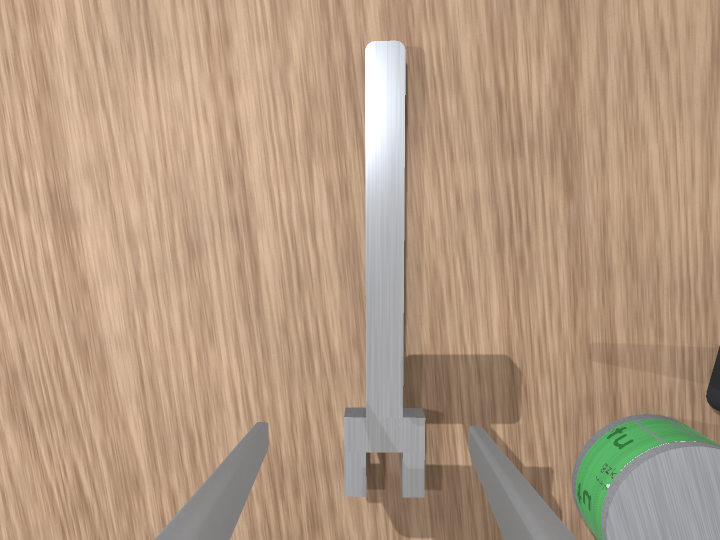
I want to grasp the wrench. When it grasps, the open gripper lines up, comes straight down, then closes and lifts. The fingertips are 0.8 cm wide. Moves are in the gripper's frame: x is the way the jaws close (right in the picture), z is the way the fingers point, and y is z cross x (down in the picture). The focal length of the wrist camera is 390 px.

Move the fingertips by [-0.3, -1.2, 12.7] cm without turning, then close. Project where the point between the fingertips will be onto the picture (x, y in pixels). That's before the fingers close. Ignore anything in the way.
[364, 300]

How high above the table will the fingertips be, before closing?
0.4 cm

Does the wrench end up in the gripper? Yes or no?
Yes
